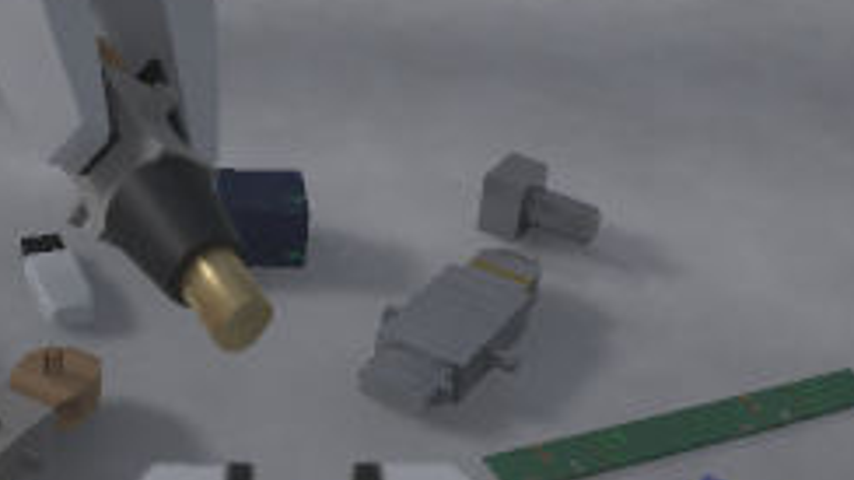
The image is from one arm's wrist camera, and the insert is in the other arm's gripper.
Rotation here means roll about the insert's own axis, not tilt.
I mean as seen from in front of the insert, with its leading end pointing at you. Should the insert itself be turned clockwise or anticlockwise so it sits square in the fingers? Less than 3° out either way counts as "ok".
Anticlockwise
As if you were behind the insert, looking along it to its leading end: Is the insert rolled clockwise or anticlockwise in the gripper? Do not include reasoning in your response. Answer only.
Anticlockwise
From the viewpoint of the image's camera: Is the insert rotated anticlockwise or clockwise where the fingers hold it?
Clockwise
